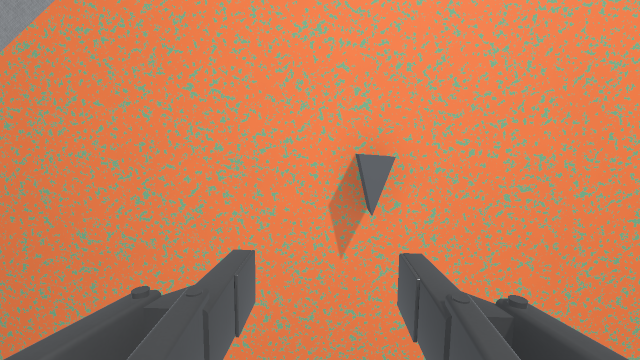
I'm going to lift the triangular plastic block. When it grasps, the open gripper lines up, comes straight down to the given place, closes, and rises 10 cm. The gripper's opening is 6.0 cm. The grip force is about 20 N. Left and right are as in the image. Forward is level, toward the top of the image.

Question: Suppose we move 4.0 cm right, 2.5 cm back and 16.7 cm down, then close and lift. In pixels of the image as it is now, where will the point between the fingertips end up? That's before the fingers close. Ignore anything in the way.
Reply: [367, 227]

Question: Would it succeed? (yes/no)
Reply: no

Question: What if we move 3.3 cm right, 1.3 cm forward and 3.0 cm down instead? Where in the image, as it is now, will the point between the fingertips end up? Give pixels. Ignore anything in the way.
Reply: [391, 228]

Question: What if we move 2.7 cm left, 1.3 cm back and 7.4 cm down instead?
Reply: [287, 247]
